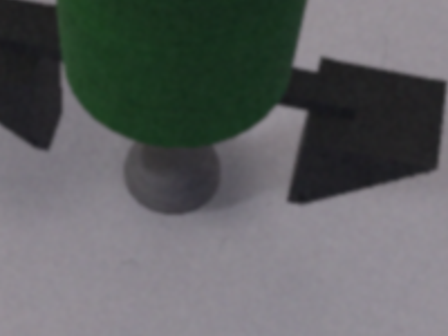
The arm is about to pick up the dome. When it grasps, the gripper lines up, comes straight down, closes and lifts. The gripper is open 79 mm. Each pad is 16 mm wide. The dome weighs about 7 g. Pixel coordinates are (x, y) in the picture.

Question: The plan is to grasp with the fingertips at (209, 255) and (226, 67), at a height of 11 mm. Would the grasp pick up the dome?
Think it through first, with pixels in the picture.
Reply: Way in: clear.
The fingers overlap it by 5 mm from their tips.
They meet a corner or a slope.
That's too steep for friction to hold.
Answer: No.
